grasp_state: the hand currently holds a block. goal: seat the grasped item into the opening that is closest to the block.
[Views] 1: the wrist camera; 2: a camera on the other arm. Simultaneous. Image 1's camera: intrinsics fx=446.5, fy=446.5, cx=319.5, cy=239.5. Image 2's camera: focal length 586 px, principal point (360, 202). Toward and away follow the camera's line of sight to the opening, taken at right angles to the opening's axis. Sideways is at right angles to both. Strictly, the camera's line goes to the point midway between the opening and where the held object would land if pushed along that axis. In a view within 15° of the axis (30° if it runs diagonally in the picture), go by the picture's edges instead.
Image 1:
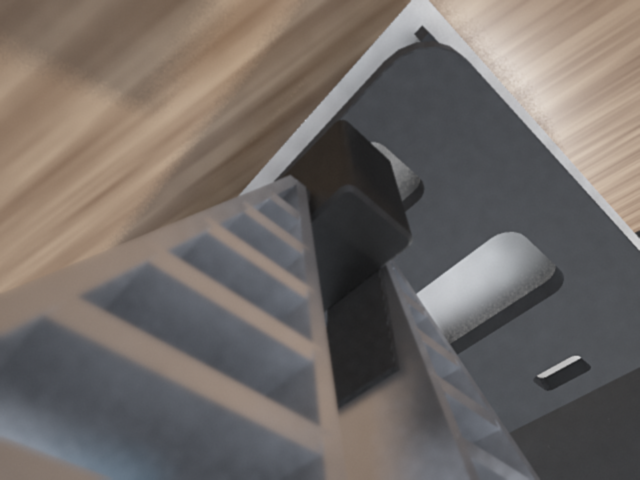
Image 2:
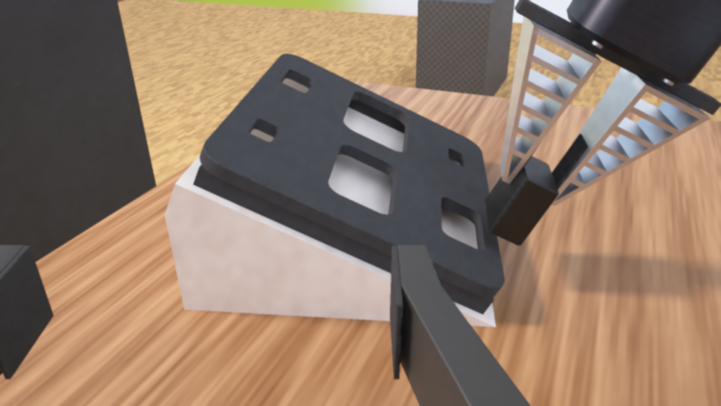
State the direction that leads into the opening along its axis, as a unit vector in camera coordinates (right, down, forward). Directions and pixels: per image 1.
[0.01, -0.57, 0.82]
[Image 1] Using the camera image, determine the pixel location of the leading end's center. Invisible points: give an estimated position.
(321, 185)
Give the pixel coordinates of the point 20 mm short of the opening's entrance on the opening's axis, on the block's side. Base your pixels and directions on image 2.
(481, 193)
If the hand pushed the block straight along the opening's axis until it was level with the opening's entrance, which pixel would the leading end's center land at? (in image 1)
(321, 166)
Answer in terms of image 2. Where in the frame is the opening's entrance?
(462, 222)
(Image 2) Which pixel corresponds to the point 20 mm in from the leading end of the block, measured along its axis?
(522, 192)
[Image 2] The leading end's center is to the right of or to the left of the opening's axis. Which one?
right
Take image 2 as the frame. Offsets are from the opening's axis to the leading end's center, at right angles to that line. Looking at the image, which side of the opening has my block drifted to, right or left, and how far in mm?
Right, 16.9 mm
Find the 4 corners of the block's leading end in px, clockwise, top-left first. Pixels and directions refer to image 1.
(341, 119), (390, 163), (304, 241), (256, 206)
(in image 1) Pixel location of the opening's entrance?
(352, 209)
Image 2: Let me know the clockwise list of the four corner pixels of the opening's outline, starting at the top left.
(441, 194), (480, 213), (485, 253), (441, 232)
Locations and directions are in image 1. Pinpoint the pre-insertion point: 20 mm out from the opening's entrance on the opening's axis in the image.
(356, 249)
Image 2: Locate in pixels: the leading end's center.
(501, 222)
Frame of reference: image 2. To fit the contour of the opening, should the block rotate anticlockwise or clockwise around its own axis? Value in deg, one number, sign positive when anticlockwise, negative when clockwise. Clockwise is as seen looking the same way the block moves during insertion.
+1
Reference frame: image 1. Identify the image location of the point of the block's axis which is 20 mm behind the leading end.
(321, 228)
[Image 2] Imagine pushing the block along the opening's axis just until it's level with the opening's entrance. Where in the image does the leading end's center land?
(489, 239)
